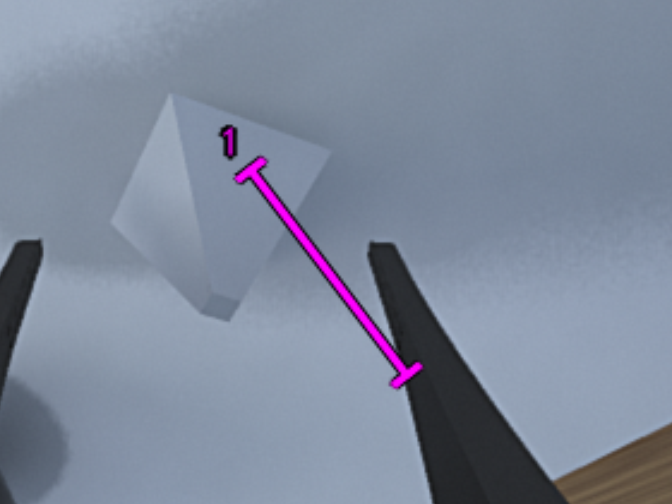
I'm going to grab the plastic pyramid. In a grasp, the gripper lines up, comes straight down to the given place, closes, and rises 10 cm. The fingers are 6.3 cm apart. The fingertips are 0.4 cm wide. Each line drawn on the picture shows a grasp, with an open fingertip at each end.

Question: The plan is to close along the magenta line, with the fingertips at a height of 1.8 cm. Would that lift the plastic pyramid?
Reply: No.
